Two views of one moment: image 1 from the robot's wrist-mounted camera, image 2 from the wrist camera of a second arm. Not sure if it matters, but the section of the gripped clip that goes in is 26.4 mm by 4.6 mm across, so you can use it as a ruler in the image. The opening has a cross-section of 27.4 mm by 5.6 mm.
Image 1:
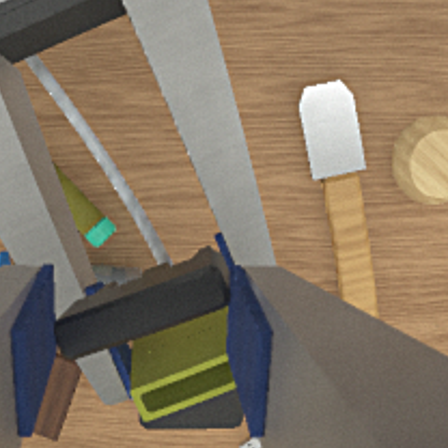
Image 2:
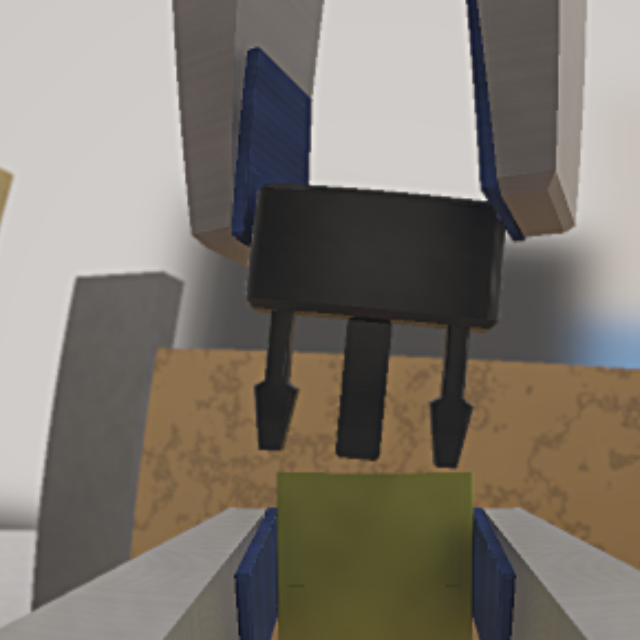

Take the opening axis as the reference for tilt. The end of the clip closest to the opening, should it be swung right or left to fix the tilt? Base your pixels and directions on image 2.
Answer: It should be swung right.
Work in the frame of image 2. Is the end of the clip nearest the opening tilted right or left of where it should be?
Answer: left
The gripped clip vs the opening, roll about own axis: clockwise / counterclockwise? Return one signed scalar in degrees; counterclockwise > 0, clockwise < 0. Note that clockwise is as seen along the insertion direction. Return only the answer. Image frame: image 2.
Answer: -0.5
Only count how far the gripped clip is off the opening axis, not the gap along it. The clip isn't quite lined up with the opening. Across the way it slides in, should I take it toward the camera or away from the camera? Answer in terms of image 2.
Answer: away
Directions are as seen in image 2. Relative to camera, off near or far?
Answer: Near
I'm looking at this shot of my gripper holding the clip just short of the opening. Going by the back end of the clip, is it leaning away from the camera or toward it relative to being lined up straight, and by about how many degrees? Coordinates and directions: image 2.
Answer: Toward the camera, 8.1°
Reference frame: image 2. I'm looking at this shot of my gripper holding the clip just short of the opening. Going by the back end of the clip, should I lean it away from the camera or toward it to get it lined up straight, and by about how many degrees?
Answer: Away from the camera, 8.1°
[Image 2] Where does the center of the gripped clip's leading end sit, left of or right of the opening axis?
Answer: Left
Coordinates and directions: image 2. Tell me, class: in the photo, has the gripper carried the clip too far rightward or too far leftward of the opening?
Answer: It has carried it too far leftward.
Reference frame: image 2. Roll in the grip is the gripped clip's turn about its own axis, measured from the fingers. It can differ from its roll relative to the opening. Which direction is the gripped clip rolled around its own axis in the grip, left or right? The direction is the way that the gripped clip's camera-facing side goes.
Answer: Right
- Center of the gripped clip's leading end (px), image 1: (161, 275)
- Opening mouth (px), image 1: (200, 383)
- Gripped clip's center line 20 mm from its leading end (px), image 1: (148, 298)
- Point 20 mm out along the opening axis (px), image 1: (207, 428)
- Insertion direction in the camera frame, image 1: [0.01, -0.11, 0.99]
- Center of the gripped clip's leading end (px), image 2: (357, 457)
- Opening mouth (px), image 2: (375, 473)
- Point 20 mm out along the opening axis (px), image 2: (375, 351)
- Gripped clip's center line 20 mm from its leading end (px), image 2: (373, 293)
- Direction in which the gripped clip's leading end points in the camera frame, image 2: [-0.09, 1.00, 0.01]
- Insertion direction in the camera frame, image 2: [0.00, 0.99, -0.13]
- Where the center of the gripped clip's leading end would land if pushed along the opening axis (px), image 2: (357, 470)
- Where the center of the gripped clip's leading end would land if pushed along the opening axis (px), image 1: (160, 272)
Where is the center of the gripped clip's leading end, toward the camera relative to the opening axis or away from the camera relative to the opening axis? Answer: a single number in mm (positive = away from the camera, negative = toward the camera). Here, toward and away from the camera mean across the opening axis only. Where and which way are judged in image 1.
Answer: -27.5
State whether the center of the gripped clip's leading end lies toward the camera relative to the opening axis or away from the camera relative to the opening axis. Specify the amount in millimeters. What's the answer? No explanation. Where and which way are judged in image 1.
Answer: Toward, 27.5 mm
